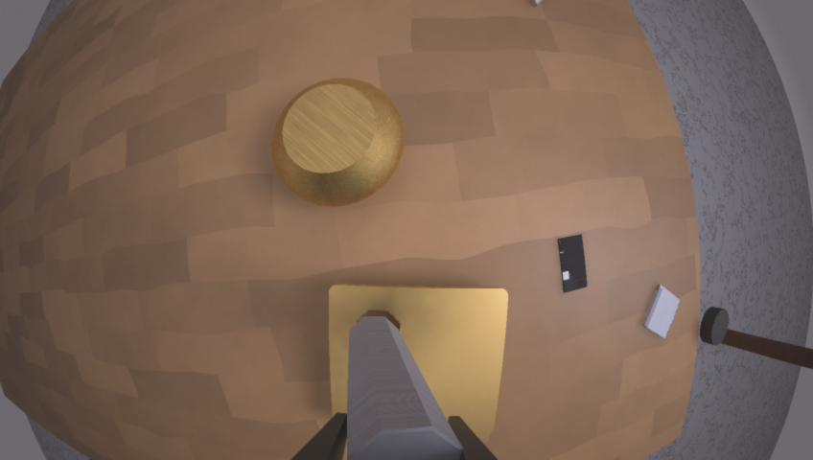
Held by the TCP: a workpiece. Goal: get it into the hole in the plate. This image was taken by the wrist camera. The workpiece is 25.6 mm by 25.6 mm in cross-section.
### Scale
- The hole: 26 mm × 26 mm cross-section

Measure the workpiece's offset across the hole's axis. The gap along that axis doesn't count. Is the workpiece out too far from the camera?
No

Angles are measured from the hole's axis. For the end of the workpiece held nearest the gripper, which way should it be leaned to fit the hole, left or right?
left

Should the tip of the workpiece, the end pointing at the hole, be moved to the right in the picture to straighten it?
Yes

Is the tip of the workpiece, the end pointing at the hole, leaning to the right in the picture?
No

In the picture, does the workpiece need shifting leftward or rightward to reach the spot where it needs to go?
It needs shifting rightward.
